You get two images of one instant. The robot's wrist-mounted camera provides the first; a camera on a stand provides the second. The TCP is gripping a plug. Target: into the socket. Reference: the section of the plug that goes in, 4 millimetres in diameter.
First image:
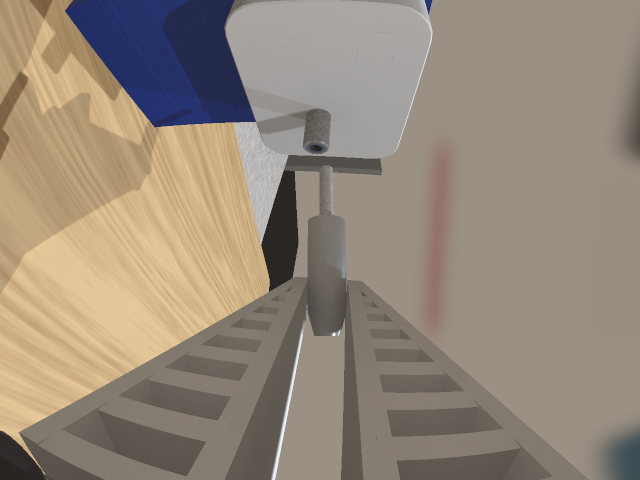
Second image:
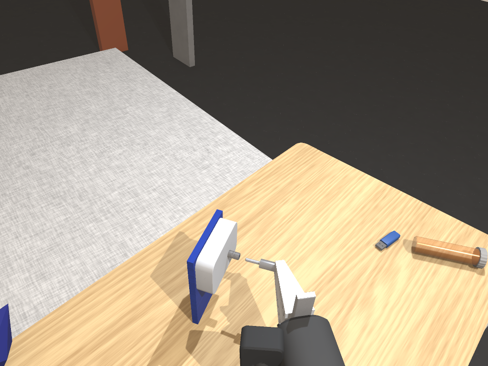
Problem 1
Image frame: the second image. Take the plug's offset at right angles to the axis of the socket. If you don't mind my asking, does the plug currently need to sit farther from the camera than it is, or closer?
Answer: farther
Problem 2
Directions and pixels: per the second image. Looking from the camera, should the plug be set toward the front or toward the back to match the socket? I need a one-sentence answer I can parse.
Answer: It should be set toward the back.
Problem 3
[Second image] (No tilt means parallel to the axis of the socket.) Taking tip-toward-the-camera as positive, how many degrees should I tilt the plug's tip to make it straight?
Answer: 3 degrees
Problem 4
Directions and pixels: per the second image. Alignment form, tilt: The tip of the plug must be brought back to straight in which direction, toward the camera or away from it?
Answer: The tip must be brought back 3° toward the camera.
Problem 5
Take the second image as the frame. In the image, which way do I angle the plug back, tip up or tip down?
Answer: Tip up
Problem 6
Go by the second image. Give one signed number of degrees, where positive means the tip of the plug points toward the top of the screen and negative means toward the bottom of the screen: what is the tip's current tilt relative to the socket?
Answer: -2
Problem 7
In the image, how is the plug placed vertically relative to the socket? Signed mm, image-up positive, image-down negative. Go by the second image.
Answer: -1 mm
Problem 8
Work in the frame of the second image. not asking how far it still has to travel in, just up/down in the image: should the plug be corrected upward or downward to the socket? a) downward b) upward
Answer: b
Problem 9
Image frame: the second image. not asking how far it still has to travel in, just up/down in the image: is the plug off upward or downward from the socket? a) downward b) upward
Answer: a
